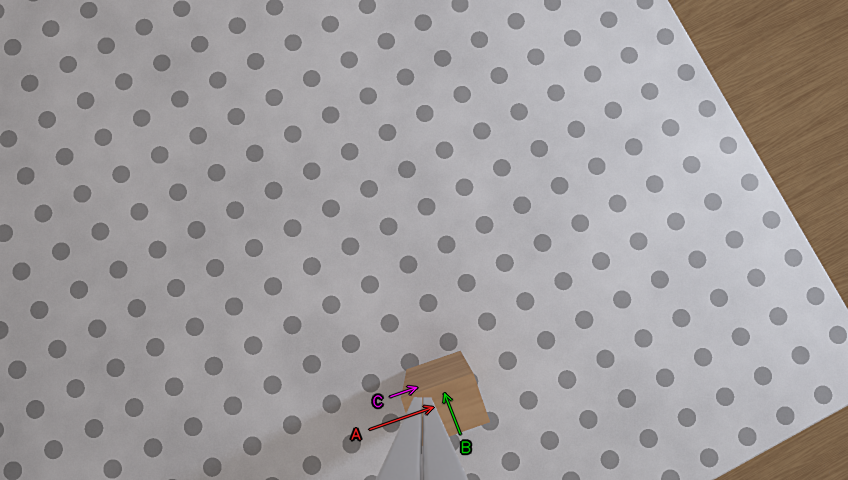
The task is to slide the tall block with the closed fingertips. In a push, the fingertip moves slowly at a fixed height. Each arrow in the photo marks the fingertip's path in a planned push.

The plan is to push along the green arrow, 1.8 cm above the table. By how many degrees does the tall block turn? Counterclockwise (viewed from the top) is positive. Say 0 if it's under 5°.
0
